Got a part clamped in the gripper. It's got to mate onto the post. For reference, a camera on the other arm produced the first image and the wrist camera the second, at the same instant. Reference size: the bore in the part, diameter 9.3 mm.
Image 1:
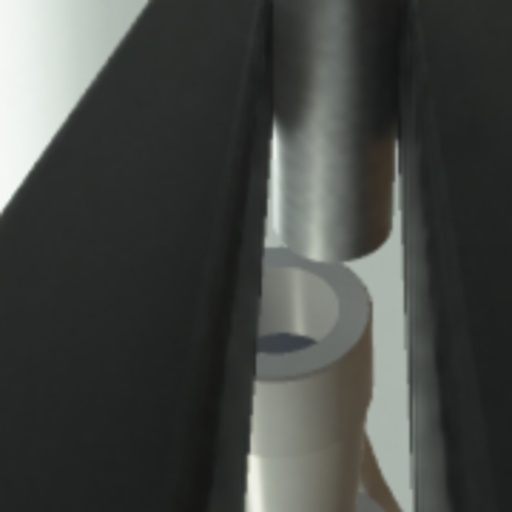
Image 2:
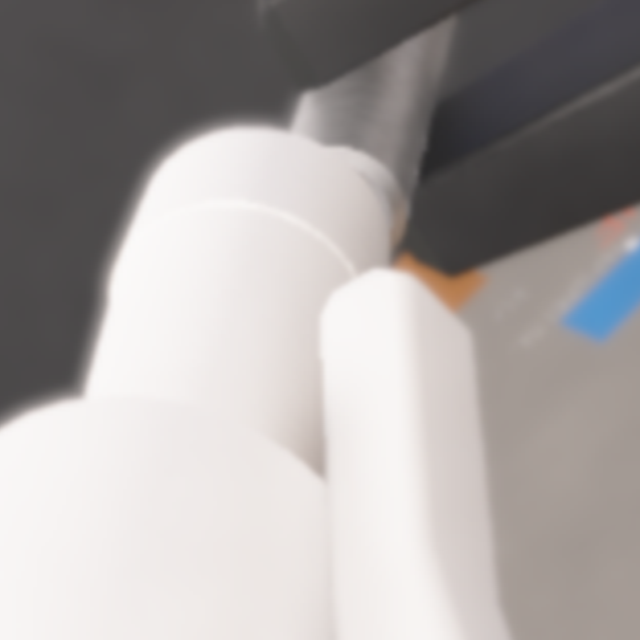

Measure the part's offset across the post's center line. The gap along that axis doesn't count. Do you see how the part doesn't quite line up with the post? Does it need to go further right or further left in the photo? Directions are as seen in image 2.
It needs to go further right.

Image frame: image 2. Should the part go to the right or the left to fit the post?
It should go to the right.

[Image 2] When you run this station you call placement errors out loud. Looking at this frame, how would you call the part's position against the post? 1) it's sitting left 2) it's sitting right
1

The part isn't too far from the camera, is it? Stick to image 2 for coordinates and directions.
No, it isn't.
